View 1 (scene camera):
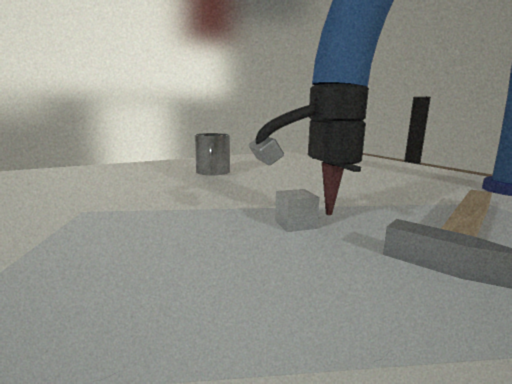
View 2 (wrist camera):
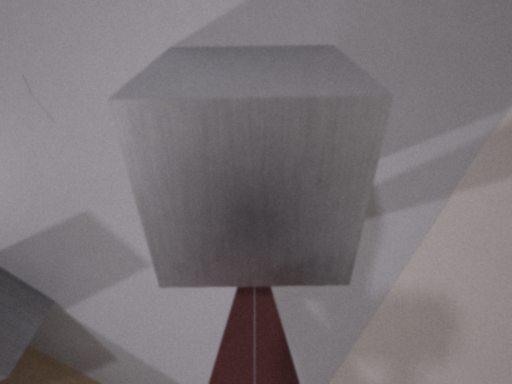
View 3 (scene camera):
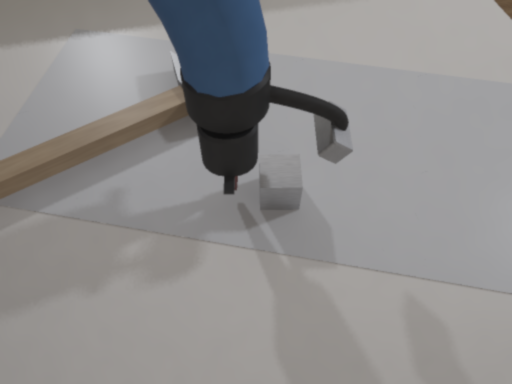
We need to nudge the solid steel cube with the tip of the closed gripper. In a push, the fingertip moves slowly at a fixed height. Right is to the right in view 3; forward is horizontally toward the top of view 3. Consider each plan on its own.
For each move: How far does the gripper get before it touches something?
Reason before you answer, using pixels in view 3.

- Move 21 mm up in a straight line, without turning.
Path of the gripper's tip: (234, 188) to (233, 177)
Height above the table: 9 mm to 30 mm
Nothing is in the way.
Answer: All the way

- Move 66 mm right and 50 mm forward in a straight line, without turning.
Path of the gripper's tip: (234, 188) to (293, 152)
Height above the table: 9 mm to 9 mm
After 28 mm, a finger hits the solid steel cube at (259, 154).
Answer: About 28 mm

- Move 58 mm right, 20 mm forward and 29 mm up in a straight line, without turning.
Path of the gripper's tip: (234, 188) to (289, 157)
Height above the table: 9 mm to 39 mm
After 27 mm, a finger hits the solid steel cube at (259, 159).
Answer: About 27 mm

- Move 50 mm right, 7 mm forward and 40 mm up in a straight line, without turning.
Path of the gripper's tip: (234, 188) to (282, 161)
Height above the table: 9 mm to 49 mm
After 30 mm, a finger hits the solid steel cube at (259, 164).
Answer: About 30 mm
